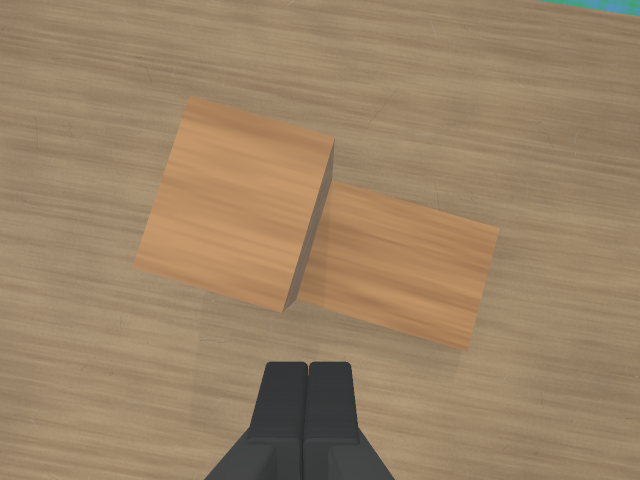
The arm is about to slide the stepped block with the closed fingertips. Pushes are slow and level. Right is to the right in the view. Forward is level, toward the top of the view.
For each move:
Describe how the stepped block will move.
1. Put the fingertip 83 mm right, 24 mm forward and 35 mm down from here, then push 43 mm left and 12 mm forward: It slides along with almost no turn.
